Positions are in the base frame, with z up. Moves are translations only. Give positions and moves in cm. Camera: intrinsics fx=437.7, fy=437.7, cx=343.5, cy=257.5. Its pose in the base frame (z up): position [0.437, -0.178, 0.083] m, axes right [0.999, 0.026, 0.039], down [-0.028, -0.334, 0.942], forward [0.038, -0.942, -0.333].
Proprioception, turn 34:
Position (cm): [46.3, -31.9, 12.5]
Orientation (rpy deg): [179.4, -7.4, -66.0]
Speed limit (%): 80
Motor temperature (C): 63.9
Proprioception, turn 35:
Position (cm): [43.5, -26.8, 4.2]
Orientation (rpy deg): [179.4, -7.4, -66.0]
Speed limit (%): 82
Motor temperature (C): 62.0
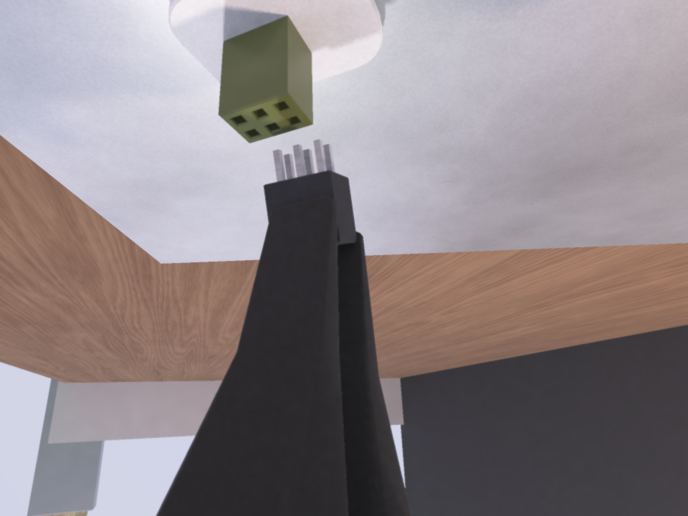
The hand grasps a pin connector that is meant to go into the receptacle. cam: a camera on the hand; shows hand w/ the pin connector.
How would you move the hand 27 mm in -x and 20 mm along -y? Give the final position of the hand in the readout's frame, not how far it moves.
[40.8, -28.8, 4.2]
